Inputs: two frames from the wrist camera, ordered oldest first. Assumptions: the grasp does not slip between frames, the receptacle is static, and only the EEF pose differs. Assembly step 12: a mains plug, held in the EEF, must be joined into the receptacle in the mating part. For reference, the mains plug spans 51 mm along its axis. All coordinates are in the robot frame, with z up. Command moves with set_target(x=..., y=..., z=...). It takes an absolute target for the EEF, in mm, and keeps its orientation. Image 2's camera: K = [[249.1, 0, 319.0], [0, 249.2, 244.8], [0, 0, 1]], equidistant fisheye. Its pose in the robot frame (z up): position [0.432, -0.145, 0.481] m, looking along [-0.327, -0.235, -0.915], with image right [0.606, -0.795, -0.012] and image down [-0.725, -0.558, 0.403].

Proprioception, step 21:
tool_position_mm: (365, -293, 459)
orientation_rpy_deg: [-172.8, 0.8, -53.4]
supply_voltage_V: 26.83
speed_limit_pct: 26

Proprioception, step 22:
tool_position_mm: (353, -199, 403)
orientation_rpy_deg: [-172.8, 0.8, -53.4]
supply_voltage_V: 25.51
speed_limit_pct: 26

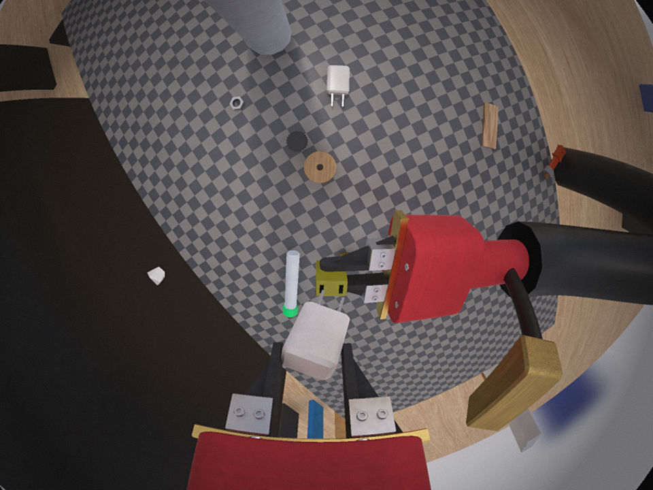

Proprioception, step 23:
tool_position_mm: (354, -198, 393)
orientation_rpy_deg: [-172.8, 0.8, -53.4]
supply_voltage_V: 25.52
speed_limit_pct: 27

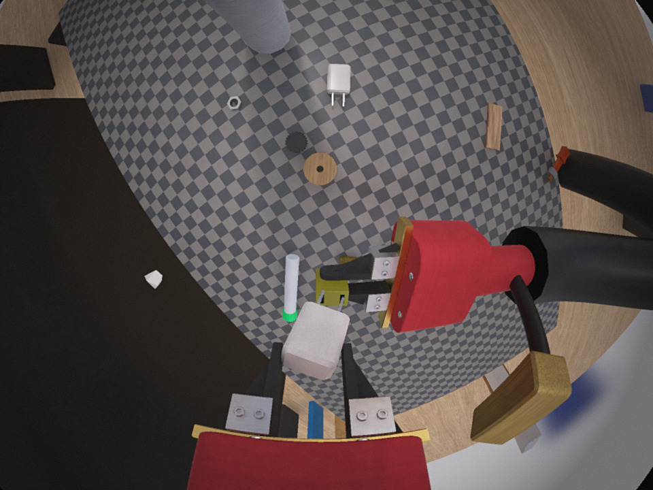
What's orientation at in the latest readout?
[-172.8, 0.8, -53.4]
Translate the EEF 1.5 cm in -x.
set_target(x=339, y=-198, z=393)
